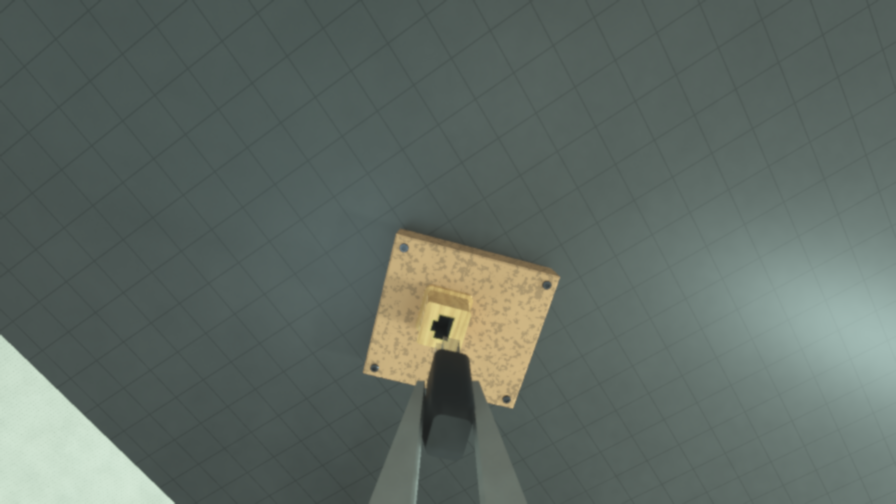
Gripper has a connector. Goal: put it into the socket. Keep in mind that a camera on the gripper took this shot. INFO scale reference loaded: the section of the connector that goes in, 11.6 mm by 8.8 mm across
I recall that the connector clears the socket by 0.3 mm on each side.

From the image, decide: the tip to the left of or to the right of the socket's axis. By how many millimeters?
right, 2.0 mm
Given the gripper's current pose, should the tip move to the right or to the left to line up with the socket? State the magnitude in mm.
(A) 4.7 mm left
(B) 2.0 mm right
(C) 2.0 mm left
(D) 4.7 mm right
C
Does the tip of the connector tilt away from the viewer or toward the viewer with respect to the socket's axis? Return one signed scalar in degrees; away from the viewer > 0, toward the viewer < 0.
0
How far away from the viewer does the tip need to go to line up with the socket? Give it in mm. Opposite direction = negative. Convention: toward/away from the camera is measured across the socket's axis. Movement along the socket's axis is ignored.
-1.1
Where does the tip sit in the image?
[448, 350]
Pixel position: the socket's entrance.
[443, 328]
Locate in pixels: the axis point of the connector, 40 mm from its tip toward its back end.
[448, 416]
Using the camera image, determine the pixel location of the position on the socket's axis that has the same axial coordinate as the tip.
[443, 347]
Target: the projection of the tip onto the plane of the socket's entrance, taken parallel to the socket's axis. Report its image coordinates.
[448, 330]
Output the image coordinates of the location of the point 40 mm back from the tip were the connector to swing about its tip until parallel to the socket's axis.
[448, 417]
